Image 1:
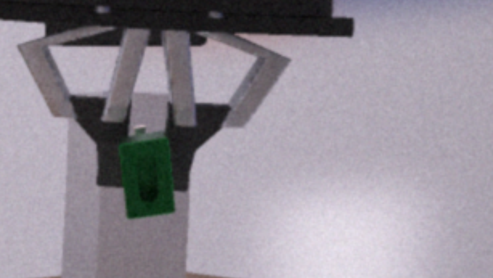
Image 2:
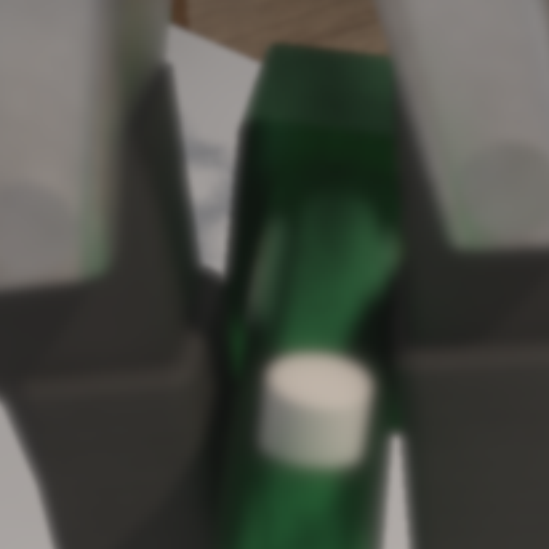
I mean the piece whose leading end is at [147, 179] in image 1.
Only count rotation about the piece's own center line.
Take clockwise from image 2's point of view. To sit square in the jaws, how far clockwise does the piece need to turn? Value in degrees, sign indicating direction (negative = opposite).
-12
